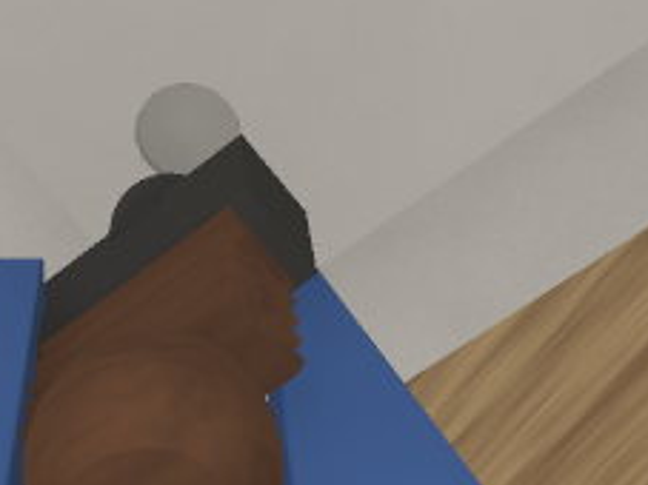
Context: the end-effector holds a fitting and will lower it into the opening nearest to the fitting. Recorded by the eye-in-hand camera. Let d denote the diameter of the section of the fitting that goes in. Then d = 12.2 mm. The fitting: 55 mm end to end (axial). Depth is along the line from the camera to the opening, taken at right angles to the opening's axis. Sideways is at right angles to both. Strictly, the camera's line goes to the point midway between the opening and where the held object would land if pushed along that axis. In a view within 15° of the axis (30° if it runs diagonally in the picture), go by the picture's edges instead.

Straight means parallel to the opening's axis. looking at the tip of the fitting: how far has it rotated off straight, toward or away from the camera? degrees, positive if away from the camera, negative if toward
+3°
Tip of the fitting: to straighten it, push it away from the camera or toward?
Toward
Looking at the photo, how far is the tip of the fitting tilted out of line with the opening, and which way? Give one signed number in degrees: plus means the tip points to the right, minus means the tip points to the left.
-6°
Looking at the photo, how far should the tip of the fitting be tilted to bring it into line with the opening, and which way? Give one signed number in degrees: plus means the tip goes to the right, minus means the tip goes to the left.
6°
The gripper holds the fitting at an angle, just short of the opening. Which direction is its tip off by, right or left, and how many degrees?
Left, 6 degrees
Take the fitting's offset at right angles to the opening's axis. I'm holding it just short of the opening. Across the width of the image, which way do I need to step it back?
To the left.
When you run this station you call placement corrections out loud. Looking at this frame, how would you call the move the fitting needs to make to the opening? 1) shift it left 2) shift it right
1
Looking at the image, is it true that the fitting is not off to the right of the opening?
No
